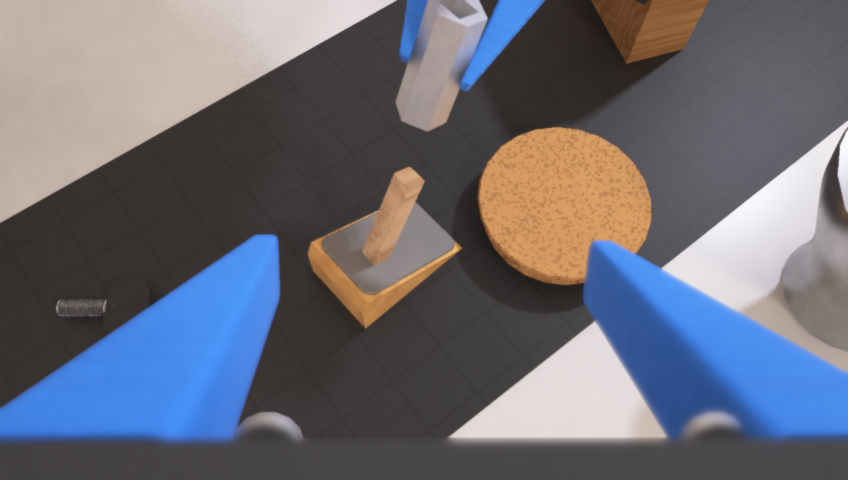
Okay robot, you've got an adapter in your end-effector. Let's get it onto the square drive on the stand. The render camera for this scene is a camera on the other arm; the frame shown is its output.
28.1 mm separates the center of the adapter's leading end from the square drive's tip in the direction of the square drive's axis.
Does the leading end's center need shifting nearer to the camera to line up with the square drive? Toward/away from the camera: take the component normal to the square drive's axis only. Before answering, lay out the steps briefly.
Leading end at (420, 112), square drive at (409, 177)
Gap along the axis ≈ 28.1 mm
Pushed straight on, it lands at (398, 166)
Its miss has a component of 5.6 px further from the camera
Scale that way ≈ 1.58 px/mm
Offset = 5.6 / 1.58 = 3.5 mm
=> Yes
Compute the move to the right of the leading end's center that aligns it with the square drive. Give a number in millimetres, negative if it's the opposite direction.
+6.0
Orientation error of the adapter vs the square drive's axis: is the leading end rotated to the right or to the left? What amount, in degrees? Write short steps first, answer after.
Leading end at (420, 112)
30 mm back along its center line: (443, 48)
If it were straight, that would be at (448, 46)
The difference has a component of 3.4 px to the left
At about 2.9 px/mm, that's 3.4 / 2.9 = 1.2 mm
Its rear end leans asin(1.2 / 30) = 2° that way, so its leading end points to the right
=> 2° right
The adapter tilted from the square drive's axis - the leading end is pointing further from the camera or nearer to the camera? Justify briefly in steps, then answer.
Leading end at (420, 112)
30 mm back along its center line: (443, 48)
If it were straight, that would be at (448, 46)
The difference has a component of 3.5 px nearer to the camera
At about 1.45 px/mm, that's 3.5 / 1.45 = 2.4 mm
Its rear end leans asin(2.4 / 30) = 5° that way, so its leading end points further from the camera
=> Further
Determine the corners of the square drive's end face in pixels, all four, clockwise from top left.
(393, 173), (409, 166), (425, 181), (409, 188)
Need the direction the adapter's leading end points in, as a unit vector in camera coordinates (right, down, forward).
[-0.27, 0.60, 0.75]
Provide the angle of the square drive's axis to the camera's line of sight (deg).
50
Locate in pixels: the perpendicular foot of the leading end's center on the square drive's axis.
(433, 124)
